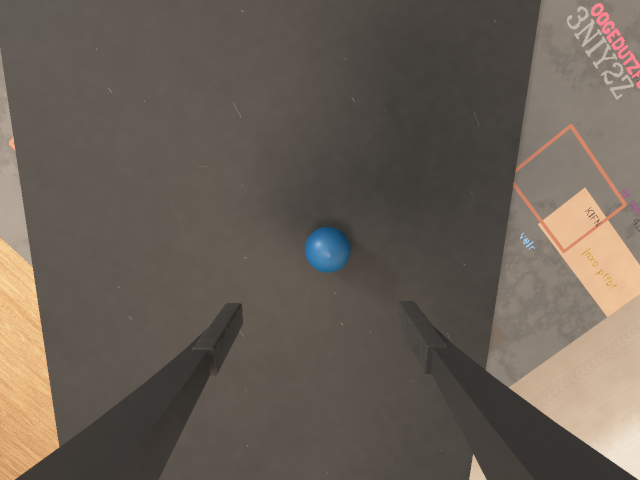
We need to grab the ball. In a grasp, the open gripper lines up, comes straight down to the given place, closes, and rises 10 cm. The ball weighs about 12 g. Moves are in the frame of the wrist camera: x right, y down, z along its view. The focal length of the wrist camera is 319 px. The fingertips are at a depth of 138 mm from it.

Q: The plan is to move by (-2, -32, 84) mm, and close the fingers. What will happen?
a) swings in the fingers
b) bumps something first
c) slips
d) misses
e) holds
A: c

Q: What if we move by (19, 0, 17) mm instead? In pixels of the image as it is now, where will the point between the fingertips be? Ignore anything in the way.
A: (359, 305)

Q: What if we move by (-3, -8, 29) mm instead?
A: (314, 284)

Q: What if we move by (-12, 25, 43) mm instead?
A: (299, 340)

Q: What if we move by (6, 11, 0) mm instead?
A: (334, 338)
